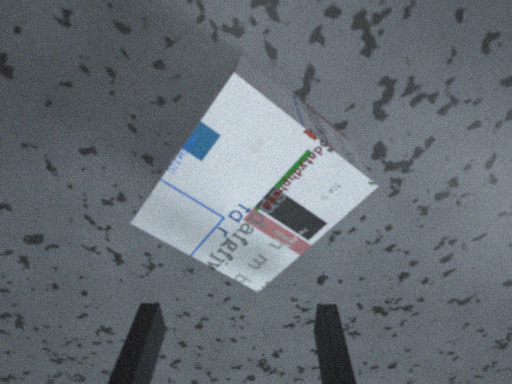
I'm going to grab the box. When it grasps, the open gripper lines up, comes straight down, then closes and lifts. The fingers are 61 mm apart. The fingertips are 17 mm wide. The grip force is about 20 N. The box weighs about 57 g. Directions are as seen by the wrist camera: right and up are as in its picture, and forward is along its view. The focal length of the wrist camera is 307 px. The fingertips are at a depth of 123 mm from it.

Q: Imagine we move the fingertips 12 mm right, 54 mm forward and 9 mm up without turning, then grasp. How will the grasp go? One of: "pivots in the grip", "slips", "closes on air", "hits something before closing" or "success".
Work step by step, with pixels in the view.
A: Open fingertips: (211, 263) and (317, 263)
Their height above the table: 16 mm
Way in: clear.
Between the pads: nothing. They close 6 mm to the side of it.
Answer: closes on air
